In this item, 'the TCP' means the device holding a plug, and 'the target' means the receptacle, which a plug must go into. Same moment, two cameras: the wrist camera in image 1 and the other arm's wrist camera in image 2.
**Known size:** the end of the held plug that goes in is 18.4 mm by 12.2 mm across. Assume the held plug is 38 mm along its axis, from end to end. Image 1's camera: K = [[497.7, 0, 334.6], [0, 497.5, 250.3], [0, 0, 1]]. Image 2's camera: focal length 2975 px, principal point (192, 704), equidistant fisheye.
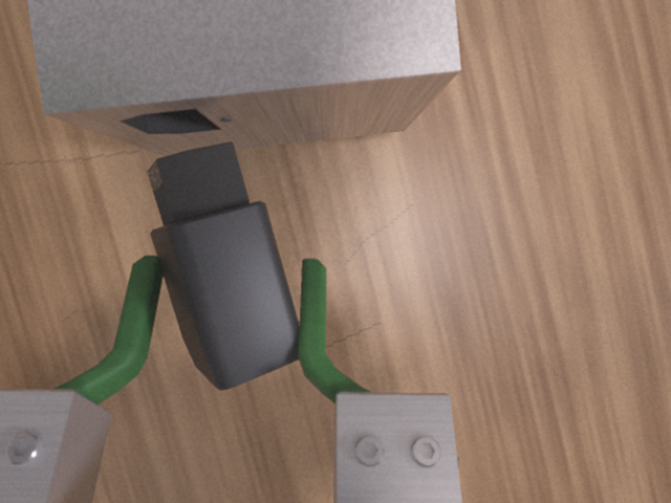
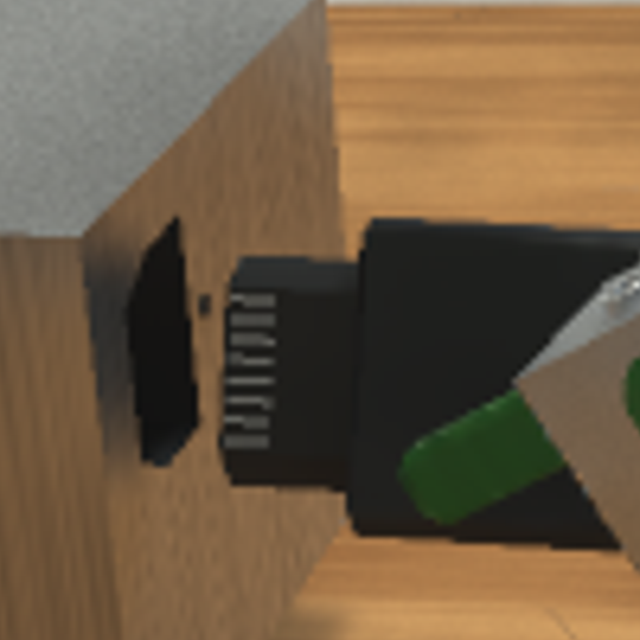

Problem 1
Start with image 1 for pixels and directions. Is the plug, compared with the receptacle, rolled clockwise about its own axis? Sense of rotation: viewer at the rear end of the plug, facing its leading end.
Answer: yes
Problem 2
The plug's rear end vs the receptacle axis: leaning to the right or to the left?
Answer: right
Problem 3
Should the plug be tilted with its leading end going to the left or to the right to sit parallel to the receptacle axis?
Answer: right
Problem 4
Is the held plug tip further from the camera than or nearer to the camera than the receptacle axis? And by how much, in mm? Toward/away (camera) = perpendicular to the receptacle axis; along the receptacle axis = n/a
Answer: 1.2 mm further
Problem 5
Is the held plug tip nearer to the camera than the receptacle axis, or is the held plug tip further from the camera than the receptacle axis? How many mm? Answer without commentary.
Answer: 1.2 mm further
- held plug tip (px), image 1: (185, 157)
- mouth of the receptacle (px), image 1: (172, 124)
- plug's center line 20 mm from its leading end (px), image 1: (217, 266)
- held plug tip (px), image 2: (236, 369)
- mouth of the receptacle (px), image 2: (162, 353)
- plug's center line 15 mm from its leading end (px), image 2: (422, 379)
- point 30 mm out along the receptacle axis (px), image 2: (526, 381)
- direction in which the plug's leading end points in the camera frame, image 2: [-0.98, -0.07, 0.19]
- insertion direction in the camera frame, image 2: [-0.93, -0.11, 0.34]
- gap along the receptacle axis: 5.7 mm
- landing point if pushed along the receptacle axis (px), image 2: (169, 364)
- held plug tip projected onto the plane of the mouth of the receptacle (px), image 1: (181, 125)
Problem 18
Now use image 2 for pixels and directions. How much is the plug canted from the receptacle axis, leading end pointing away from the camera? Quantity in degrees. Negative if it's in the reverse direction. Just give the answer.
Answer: -9
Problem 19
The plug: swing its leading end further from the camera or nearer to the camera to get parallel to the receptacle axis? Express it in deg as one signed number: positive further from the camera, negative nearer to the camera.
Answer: 9
